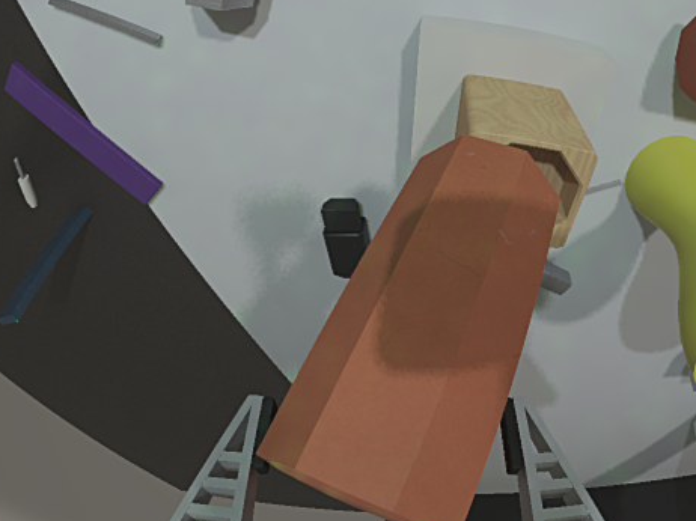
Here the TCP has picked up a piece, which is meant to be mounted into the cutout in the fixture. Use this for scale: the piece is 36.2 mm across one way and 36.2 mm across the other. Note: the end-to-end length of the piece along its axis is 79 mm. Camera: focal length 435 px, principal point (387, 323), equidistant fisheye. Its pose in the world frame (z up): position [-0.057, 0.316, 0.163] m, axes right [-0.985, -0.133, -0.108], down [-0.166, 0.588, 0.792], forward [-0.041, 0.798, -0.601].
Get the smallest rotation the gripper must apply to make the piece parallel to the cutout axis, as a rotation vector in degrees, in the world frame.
[11, -16, 0]
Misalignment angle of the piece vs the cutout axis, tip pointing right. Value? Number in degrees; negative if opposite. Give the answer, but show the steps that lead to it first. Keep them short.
Tip at (485, 197)
50 mm back along its center line: (416, 365)
If it were straight, that would be at (497, 363)
The difference has a component of 83.5 px left
At about 5.24 px/mm, that's 83.5 / 5.24 = 15.9 mm
Its back end leans asin(15.9 / 50) = 19° that way, so its tip points right
Answer: 19
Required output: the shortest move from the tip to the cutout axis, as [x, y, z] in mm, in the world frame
[-18.7, 14.1, 0.0]
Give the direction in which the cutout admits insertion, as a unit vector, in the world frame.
[0.00, 0.00, -1.00]
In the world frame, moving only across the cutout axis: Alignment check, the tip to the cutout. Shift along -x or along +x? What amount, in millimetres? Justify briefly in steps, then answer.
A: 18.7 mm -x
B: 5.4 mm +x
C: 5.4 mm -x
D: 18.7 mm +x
Move right ≈ 10.8 mm, along [-0.90, -0.43, 0.00]
Move farther from the camera ≈ 20.8 mm, along [-0.43, 0.90, 0.00]
x: 10.8 × -0.9 + 20.8 × -0.43 = -18.7 mm
Answer: A
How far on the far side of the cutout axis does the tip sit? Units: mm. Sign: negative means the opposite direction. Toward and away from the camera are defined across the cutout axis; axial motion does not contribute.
-20.8
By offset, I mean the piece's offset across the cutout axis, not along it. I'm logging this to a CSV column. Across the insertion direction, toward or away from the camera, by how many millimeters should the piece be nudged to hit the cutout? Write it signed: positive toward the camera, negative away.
-20.8
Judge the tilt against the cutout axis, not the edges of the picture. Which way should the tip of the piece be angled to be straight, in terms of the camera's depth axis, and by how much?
Away from the camera, 3°
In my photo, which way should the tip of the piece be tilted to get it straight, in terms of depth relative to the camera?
Away from the camera
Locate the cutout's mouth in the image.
(522, 195)
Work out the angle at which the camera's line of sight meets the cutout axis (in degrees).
36
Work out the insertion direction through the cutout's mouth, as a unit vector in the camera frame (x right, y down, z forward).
[0.11, -0.79, 0.60]
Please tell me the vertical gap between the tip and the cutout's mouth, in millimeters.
26.8
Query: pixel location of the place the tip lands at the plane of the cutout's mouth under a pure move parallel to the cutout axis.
(480, 147)
